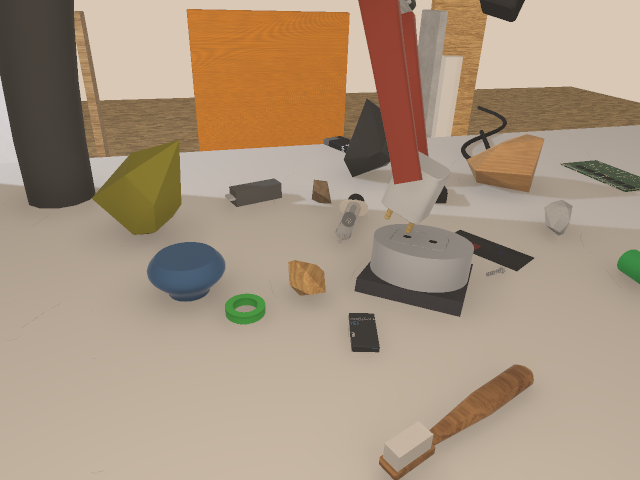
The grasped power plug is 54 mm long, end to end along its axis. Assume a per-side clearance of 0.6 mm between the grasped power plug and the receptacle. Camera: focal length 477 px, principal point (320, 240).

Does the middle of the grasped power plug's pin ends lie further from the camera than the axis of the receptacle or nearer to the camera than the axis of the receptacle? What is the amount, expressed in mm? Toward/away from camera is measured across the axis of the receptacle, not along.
Can't tell exactly from this view: probably between 3 mm further and 13 mm further. A closer look or another angle would help.
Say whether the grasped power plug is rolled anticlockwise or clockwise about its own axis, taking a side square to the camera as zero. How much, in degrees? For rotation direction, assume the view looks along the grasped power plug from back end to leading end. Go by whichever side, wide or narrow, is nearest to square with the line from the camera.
Clockwise, 15 degrees
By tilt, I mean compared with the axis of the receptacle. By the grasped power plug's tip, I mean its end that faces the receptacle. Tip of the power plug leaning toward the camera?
No
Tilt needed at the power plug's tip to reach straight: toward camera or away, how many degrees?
Toward, 15°
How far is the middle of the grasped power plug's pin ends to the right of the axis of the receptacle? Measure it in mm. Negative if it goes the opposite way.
-18
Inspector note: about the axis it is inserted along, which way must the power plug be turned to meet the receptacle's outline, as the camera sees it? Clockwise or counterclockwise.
counterclockwise
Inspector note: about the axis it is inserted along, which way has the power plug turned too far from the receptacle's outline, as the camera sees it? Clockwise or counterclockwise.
clockwise
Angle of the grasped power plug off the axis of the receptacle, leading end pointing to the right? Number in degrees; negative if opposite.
-15
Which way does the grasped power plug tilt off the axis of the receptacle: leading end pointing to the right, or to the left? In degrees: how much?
Left, 15 degrees
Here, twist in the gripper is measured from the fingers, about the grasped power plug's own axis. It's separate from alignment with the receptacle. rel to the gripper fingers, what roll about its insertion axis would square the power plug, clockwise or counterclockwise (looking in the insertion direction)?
counterclockwise
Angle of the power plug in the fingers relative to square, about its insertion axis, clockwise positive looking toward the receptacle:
+6°
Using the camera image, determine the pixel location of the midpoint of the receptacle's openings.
(420, 239)
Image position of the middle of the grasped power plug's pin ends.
(397, 225)
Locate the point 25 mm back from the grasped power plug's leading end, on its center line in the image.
(409, 198)
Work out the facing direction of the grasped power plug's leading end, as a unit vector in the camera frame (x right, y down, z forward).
[-0.27, 0.75, 0.60]
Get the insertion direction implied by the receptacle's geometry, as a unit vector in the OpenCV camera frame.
[-0.08, 0.93, 0.35]
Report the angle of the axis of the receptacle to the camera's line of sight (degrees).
71 degrees
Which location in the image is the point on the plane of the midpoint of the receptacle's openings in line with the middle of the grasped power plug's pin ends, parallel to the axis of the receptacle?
(395, 233)
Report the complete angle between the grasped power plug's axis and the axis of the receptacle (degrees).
21 degrees
